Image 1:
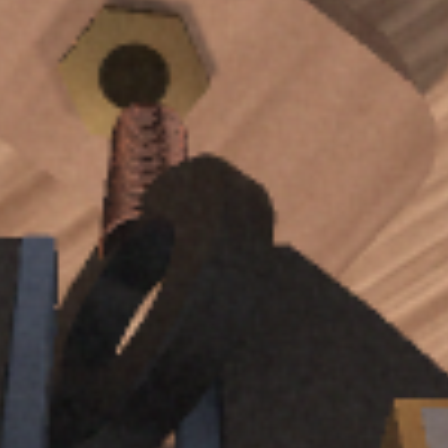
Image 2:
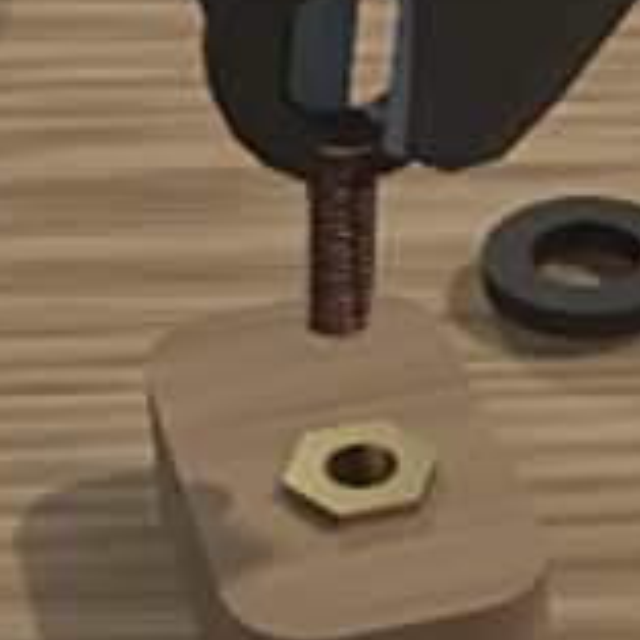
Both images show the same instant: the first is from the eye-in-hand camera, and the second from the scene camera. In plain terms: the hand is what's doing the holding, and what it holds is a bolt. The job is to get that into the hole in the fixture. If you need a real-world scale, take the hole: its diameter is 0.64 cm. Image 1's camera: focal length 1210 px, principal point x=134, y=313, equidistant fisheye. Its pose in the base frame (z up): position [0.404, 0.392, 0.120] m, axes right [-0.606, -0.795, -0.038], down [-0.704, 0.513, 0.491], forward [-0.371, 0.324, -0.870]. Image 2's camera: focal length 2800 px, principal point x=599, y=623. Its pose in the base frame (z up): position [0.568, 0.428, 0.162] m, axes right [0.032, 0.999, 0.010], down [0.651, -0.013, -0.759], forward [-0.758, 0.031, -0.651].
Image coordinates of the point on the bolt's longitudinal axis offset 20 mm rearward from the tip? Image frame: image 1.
x=141, y=278

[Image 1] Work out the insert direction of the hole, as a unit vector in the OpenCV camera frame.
[0.04, -0.49, 0.87]

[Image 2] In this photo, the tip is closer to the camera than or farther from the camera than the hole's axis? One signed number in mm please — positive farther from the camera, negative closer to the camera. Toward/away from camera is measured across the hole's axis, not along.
1.3

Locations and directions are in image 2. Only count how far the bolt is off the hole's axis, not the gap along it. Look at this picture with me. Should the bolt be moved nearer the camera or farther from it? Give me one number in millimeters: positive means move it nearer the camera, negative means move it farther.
+1.3 mm

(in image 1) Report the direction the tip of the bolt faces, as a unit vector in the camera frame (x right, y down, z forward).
[0.04, -0.59, 0.81]

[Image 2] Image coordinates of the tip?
x=337, y=323

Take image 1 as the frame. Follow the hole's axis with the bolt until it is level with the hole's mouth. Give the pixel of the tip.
x=153, y=79

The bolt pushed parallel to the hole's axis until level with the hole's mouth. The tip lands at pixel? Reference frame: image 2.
x=345, y=457

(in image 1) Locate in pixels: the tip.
x=149, y=134

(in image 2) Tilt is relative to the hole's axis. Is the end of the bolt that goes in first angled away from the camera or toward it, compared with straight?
toward

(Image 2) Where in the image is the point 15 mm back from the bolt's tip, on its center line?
x=342, y=155

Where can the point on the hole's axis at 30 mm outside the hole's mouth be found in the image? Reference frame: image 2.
x=343, y=157

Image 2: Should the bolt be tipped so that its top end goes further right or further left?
left

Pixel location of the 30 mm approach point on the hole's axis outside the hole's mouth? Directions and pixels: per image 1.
x=116, y=220

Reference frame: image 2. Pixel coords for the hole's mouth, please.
x=360, y=465

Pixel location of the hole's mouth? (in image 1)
x=133, y=77
